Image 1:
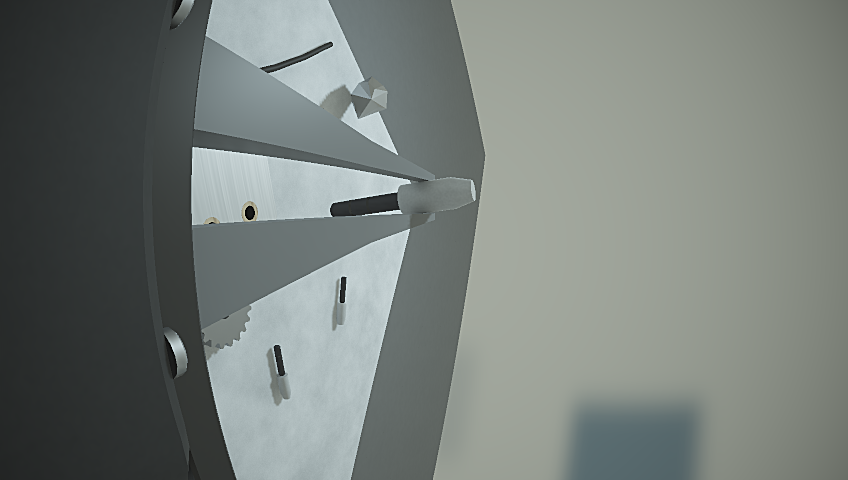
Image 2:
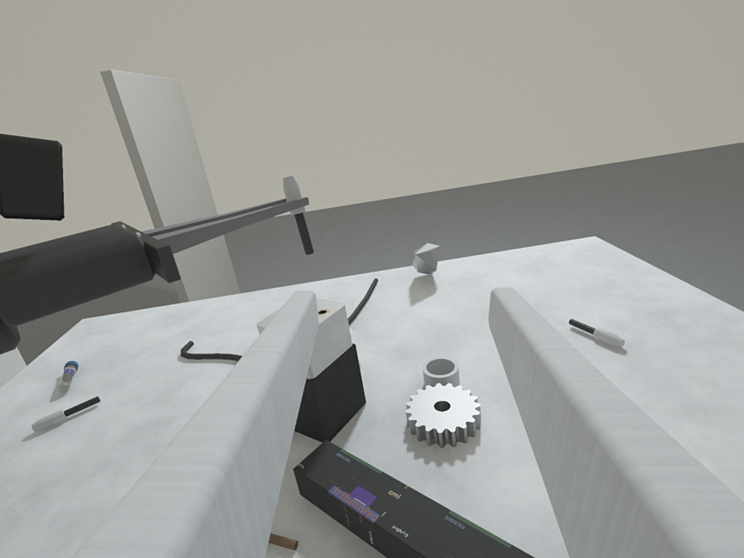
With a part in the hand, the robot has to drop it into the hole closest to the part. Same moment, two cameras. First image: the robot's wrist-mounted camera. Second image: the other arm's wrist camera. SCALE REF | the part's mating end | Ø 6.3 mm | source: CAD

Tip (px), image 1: [333, 211]
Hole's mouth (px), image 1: [249, 212]
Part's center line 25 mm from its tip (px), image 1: [390, 202]
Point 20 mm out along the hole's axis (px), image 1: [281, 212]
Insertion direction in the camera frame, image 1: [-0.95, -0.03, 0.31]
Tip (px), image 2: [310, 253]
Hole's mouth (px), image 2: [322, 312]
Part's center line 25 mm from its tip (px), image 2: [300, 219]
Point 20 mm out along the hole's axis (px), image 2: [317, 288]
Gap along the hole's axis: 46.9 mm
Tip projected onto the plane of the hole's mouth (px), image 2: [322, 312]
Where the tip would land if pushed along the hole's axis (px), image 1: [249, 213]

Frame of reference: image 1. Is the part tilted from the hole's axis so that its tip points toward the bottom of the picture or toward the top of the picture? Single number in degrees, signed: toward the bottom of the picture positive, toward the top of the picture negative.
7

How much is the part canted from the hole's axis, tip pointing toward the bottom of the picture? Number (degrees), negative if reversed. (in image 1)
7

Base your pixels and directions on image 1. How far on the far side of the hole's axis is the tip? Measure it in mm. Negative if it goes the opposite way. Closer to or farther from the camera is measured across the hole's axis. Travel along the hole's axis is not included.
-0.1

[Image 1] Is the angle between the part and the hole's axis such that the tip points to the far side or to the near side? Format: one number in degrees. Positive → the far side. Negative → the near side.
0
